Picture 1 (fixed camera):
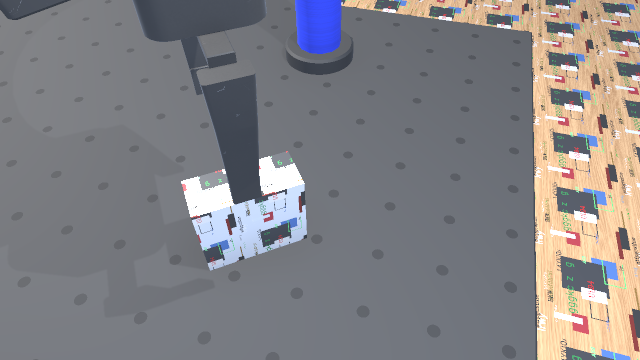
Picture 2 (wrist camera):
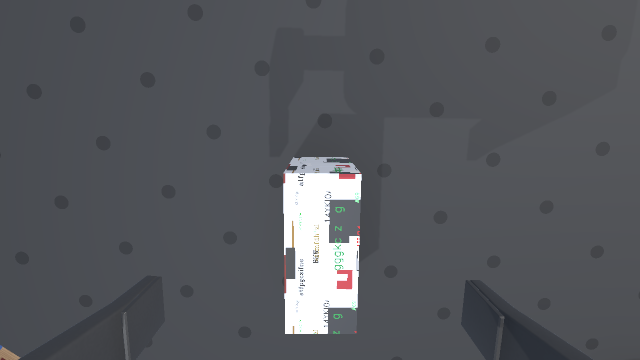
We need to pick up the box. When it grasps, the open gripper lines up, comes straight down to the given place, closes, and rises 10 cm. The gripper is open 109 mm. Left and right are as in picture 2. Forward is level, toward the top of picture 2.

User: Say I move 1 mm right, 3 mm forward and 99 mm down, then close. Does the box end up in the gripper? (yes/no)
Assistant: yes

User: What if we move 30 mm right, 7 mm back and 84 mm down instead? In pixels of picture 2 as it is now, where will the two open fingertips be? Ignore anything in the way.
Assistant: [275, 236] and [451, 238]

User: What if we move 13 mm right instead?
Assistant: [199, 298] and [497, 302]

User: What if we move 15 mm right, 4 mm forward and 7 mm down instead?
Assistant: [209, 280] and [493, 283]

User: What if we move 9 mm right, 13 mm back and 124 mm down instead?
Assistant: [253, 225] and [401, 227]

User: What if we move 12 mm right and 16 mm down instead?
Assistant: [210, 278] and [475, 281]

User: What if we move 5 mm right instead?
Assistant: [177, 298] and [475, 302]
